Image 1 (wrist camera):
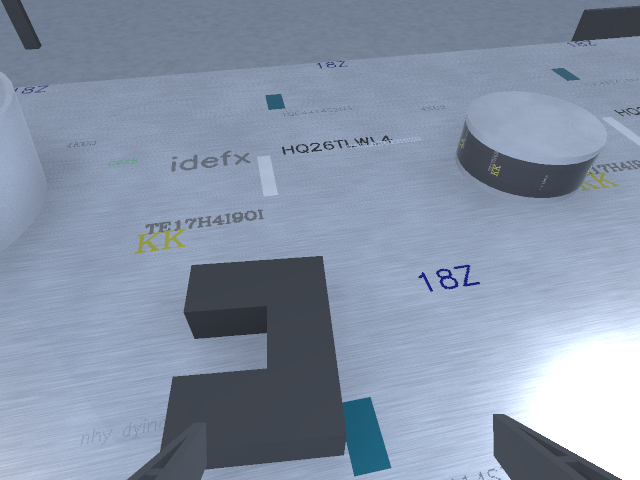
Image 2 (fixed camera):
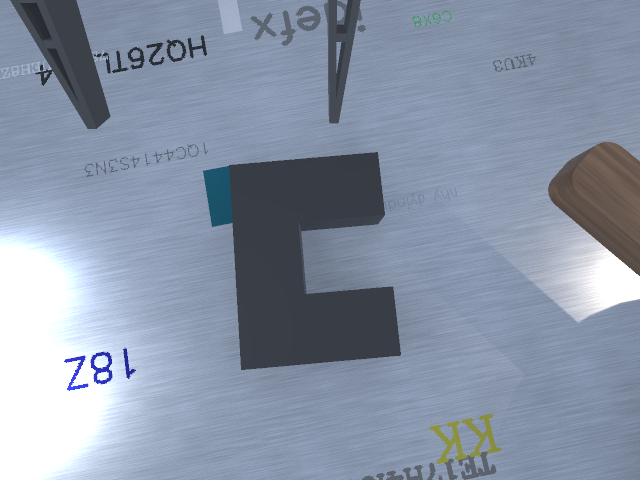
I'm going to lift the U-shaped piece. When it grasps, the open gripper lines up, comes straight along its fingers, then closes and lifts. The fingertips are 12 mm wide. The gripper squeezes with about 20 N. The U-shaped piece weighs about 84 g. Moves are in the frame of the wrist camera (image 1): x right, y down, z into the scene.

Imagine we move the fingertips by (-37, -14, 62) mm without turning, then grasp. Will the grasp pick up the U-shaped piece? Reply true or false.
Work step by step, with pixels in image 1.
Open fingertips: (160, 341) and (349, 337)
Their height above the table: 11 mm
Way in: clear.
The fingers overlap it by 22 mm from their tips.
Width at the pads: 63 mm
Once gripped, the pads press on it head-on.
Weight: about 84 g
Center of mass: (267, 348)
The pads can hold that.
Answer: true
